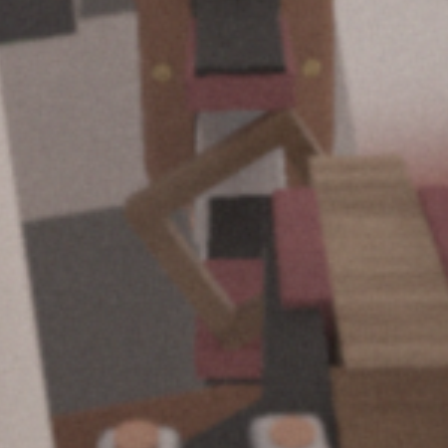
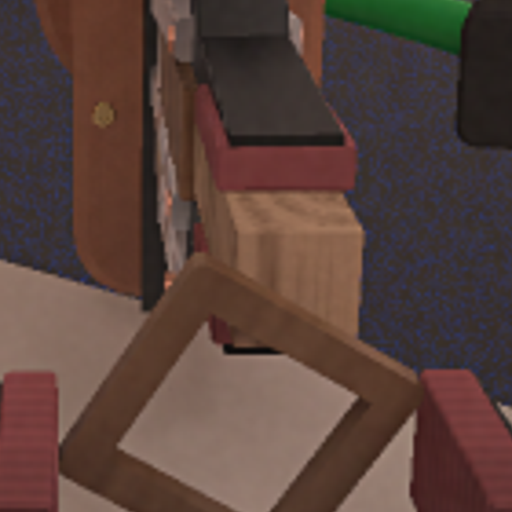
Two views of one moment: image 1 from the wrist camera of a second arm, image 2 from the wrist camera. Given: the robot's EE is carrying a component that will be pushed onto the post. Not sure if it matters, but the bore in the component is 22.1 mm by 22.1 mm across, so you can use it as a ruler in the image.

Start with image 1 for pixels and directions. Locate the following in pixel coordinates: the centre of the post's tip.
[354, 197]
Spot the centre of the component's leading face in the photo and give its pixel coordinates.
[257, 236]
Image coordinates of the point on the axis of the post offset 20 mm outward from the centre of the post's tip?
[342, 147]
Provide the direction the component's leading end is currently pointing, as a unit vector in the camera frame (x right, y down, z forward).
[0.05, 0.32, -0.94]
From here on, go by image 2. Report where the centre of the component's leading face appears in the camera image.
[234, 414]
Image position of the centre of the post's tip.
[297, 290]
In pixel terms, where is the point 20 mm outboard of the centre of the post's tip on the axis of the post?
[326, 363]
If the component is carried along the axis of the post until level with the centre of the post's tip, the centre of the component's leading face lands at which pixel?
[234, 410]
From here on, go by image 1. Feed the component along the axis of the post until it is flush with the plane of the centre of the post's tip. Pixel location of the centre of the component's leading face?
[257, 239]
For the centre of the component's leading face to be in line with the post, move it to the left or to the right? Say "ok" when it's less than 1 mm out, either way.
right
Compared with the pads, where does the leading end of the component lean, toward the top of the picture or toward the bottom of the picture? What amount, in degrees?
Hard to tell from this view: probably between 4° up and 27° down. I'd look again from closer, or from another side.
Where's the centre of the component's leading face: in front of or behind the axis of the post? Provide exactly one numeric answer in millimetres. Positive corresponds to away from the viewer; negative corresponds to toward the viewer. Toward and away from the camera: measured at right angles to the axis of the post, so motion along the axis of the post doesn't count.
+5
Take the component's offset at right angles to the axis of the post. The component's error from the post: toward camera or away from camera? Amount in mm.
Away from camera, 5 mm.
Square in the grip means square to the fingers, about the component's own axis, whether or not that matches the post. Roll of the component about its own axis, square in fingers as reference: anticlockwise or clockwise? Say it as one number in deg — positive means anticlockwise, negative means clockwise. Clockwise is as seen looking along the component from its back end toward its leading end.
-32
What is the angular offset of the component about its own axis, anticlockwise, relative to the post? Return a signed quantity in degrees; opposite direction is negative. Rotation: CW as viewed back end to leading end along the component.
-32
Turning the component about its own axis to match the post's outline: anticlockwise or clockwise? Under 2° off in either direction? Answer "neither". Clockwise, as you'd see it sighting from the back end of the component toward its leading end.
anticlockwise
